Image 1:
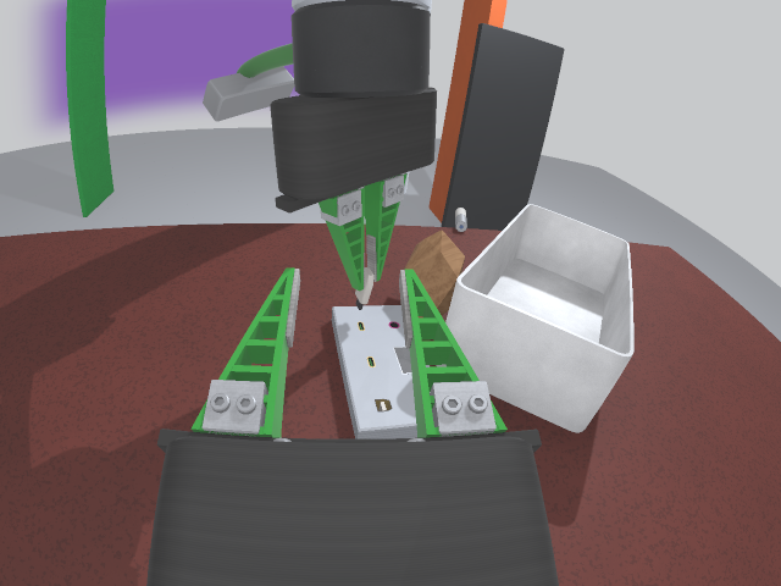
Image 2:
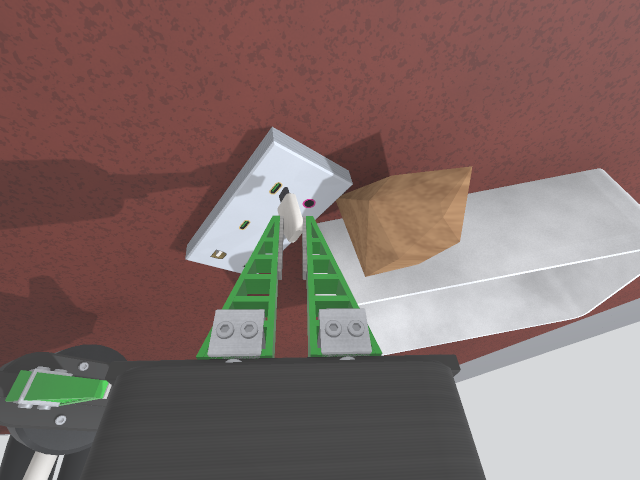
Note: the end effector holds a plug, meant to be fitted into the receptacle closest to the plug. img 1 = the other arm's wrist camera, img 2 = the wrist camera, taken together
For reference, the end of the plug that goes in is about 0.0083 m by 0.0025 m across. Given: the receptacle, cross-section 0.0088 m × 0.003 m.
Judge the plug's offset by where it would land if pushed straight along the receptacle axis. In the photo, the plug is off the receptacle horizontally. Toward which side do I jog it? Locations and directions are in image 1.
The right side

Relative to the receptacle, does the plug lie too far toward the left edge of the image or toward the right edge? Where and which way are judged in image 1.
It lies too far toward the left edge.

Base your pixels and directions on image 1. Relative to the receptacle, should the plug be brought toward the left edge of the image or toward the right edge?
It should be brought toward the right edge.

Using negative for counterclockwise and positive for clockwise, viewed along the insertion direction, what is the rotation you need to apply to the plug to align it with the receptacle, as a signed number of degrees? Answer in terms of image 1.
+10°

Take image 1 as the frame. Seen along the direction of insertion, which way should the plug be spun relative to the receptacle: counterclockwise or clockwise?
It should be spun clockwise.

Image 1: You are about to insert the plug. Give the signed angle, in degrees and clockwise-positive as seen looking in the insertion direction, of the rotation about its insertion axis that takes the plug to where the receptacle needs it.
+10°

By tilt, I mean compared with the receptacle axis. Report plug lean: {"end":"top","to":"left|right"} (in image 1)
{"end":"top","to":"right"}

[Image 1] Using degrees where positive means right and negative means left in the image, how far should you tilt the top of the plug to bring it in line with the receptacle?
-9°

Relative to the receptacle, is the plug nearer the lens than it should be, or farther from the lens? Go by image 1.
Farther

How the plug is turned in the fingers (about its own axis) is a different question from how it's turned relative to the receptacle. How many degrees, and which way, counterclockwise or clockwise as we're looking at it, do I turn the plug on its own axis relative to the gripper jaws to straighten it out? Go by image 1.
26 degrees counterclockwise

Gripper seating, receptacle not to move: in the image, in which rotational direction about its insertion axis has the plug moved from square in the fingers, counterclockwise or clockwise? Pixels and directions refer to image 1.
Clockwise

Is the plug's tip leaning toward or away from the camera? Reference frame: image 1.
It's leaning toward the camera.

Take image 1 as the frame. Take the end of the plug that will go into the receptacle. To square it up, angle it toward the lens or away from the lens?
Away from the lens
